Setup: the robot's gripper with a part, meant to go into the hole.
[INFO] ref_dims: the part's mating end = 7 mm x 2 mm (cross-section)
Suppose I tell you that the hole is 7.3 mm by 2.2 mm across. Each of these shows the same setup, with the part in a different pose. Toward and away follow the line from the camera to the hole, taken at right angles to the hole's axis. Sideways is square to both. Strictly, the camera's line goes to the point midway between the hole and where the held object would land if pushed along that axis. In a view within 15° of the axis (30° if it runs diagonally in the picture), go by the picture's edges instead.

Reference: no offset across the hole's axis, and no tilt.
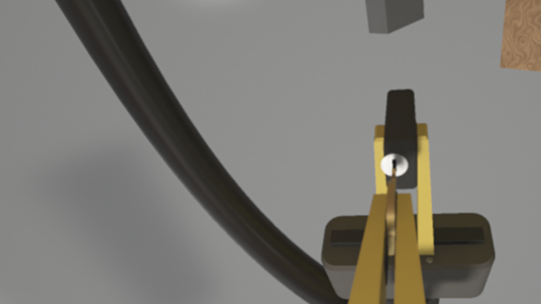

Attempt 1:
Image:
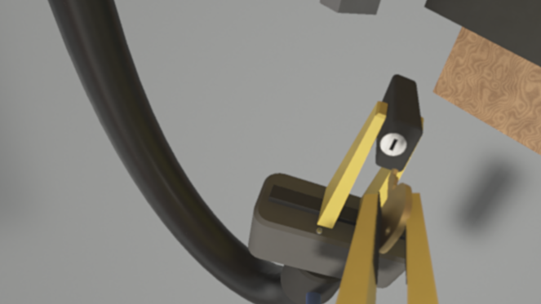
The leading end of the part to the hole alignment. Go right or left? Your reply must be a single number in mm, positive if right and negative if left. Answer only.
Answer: 0
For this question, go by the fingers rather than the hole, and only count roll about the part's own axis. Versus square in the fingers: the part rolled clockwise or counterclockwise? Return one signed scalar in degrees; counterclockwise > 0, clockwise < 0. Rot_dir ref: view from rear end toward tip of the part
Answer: -31.9
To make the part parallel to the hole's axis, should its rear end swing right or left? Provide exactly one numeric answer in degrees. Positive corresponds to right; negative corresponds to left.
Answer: +1.5
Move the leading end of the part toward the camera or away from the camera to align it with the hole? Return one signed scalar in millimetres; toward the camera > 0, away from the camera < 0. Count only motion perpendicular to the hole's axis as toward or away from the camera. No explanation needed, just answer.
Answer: +4
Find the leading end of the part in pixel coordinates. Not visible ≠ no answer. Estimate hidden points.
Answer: [393, 170]
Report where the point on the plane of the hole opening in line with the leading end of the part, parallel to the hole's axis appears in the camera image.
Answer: [393, 151]
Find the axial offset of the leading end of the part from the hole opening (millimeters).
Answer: 17 mm

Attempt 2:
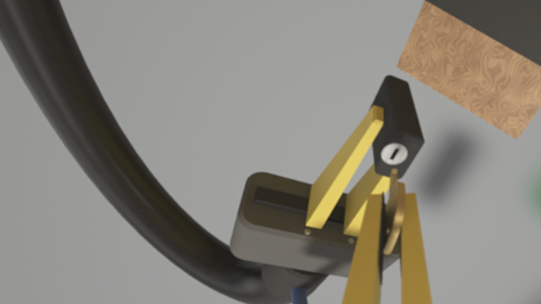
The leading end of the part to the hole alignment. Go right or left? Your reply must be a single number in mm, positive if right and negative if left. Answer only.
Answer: +2
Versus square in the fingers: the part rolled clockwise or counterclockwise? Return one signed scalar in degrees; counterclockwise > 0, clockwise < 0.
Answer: -18.7
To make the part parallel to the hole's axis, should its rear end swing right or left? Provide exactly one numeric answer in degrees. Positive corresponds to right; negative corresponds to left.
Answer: +6.3
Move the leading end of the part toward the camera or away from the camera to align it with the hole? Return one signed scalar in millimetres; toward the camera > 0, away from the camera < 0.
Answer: 0
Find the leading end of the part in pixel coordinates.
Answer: [393, 170]
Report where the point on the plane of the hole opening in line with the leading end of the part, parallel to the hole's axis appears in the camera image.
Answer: [391, 155]
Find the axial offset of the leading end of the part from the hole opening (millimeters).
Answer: 12 mm

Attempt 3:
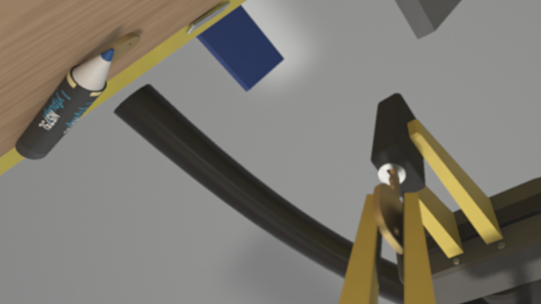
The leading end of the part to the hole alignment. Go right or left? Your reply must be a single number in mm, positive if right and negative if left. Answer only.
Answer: -1
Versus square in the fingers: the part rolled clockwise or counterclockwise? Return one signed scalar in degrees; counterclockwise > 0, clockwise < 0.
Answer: +26.0
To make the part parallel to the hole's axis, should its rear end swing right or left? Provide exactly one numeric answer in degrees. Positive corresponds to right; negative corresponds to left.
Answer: -0.4
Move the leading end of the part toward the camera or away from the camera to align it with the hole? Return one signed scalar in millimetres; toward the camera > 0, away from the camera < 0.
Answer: -3
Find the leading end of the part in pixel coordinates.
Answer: [394, 170]
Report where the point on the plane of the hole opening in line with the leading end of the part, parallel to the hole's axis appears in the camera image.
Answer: [394, 170]
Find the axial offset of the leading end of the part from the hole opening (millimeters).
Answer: 0 mm

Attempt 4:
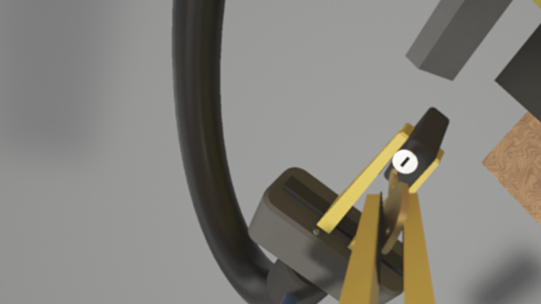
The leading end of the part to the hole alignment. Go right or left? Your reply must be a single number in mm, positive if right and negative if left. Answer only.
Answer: +3
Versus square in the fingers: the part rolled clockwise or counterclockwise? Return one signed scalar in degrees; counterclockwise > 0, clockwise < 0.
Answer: -25.6
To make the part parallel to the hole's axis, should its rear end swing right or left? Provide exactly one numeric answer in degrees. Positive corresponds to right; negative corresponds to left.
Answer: -15.9
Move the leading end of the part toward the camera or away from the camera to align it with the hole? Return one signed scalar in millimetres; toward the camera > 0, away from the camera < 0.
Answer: -2
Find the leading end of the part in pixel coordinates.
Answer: [393, 170]
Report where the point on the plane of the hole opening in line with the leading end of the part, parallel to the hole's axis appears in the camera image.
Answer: [401, 156]
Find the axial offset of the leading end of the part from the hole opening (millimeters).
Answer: 17 mm

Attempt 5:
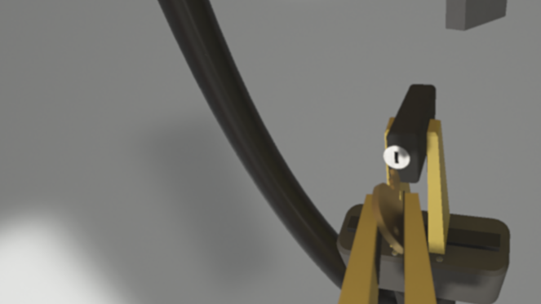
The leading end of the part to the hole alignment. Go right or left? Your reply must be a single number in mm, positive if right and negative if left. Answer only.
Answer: -2
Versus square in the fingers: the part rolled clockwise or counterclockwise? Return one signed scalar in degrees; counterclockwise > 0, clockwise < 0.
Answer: +27.4
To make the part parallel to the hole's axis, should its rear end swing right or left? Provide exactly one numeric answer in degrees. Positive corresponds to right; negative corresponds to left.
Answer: -11.1
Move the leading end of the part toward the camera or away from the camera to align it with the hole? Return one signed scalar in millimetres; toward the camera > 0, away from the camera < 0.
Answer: +1
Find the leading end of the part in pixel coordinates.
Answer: [394, 170]
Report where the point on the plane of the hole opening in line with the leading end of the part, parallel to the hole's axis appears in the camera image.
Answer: [398, 159]
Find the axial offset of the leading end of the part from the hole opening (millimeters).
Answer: 9 mm

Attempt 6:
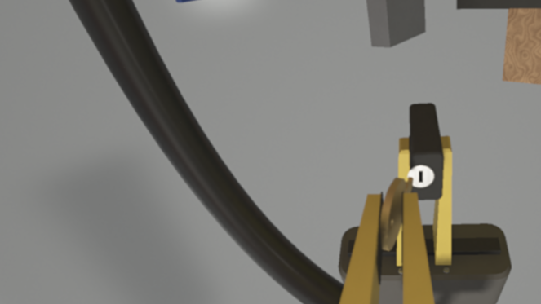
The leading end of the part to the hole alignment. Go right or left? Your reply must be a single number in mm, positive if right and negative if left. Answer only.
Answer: +5
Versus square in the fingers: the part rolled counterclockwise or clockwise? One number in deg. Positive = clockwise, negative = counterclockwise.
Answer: +5.8
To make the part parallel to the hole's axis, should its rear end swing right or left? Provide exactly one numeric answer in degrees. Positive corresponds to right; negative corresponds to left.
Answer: +13.2
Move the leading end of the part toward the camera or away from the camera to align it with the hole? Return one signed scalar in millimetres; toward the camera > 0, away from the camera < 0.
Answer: -3
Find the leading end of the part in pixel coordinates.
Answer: [411, 180]
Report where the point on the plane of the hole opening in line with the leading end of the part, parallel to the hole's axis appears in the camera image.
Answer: [411, 172]
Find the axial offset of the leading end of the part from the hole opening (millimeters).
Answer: 7 mm

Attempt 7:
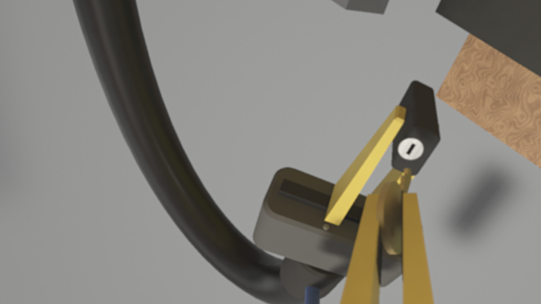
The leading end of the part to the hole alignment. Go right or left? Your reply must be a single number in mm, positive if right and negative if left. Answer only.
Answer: +1
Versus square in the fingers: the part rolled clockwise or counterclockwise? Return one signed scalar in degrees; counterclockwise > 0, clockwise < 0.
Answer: +13.3
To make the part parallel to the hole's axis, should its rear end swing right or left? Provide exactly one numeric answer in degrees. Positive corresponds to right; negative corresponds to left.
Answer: +11.3
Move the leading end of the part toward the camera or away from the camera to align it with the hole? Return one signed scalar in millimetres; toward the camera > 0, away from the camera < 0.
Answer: -2
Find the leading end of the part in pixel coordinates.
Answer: [408, 170]
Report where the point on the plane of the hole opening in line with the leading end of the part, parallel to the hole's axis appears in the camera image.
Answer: [408, 145]
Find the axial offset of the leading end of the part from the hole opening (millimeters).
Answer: 21 mm
